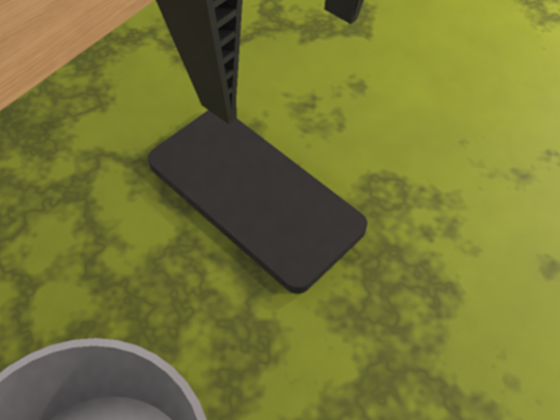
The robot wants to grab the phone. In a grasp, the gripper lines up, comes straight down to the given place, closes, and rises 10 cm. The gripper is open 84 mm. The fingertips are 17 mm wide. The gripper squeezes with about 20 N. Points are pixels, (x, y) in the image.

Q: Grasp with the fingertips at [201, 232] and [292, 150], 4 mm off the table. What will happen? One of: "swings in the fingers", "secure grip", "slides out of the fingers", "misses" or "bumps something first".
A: secure grip
